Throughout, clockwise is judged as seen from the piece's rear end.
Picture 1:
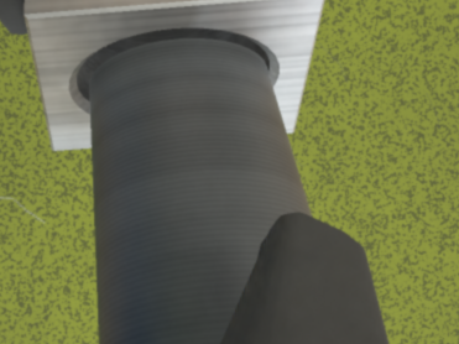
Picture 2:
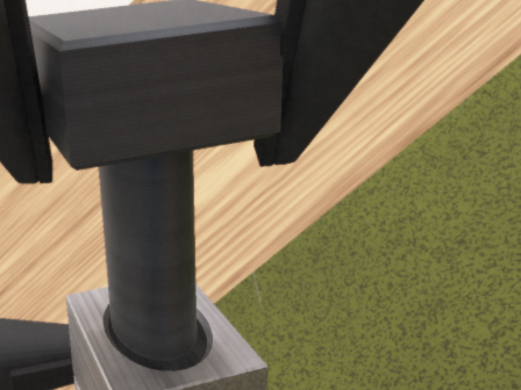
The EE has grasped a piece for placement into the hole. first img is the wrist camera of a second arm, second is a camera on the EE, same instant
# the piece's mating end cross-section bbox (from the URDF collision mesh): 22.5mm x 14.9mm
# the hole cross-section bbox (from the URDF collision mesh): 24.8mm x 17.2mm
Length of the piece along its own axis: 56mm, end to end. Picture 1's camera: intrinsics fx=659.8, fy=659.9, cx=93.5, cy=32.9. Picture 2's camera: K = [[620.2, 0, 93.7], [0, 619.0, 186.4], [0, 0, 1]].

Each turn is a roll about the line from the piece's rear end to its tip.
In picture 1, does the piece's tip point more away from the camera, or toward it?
Away
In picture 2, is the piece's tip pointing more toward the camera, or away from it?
Away
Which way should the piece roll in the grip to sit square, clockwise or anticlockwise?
Clockwise
